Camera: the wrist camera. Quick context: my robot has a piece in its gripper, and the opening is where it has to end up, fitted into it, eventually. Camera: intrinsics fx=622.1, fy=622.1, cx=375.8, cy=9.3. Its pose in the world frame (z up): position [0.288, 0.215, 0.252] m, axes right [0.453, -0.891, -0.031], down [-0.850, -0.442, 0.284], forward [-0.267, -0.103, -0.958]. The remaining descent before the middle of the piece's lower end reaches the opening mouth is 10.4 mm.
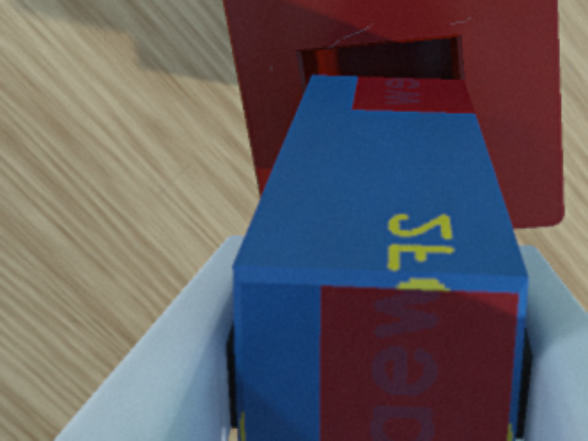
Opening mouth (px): [386, 117]
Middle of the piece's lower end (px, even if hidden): [386, 146]
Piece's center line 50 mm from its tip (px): [380, 293]
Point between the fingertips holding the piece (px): [380, 271]
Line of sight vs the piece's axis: 25°
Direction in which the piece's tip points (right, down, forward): [0.03, -0.21, 0.98]
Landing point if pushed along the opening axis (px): [386, 124]

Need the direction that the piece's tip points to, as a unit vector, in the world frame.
[-0.06, -0.03, -1.00]

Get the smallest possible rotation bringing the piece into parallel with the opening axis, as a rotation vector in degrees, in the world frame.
[2, -4, 0]

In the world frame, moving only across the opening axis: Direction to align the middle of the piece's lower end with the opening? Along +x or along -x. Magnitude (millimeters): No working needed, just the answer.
+x, 2 mm

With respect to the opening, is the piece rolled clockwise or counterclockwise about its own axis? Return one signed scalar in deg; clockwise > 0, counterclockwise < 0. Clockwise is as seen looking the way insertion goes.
+8

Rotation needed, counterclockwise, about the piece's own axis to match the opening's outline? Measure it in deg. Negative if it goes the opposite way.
+8

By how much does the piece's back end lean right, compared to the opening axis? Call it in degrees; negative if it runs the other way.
0

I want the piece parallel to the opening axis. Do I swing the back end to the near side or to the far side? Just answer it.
Far side

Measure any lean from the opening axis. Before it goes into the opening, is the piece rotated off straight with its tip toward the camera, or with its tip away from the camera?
It's rotated with its tip away from the camera.

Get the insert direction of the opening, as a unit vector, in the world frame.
[0.00, 0.00, -1.00]

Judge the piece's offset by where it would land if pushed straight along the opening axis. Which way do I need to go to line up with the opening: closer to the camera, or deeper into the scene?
Closer to the camera.

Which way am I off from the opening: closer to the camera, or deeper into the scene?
Deeper into the scene.
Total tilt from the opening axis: 4°
